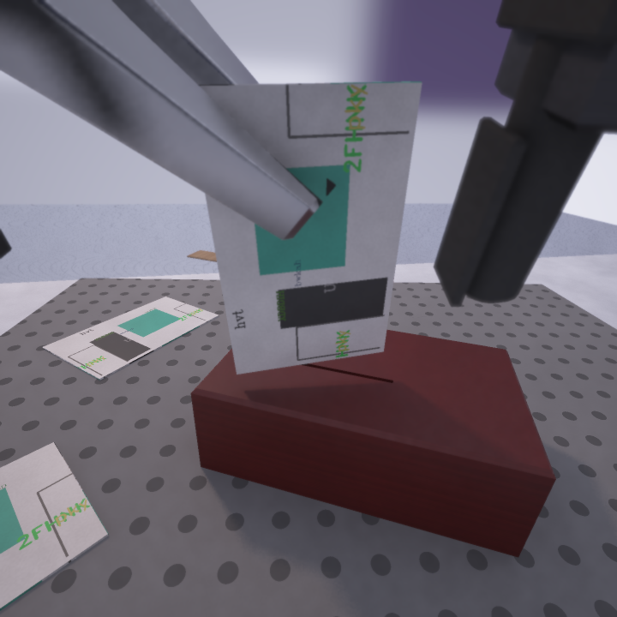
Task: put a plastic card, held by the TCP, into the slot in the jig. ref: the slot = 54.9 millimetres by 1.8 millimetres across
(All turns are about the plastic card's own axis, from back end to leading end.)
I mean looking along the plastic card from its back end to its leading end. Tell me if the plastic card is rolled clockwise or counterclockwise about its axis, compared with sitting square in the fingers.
counterclockwise
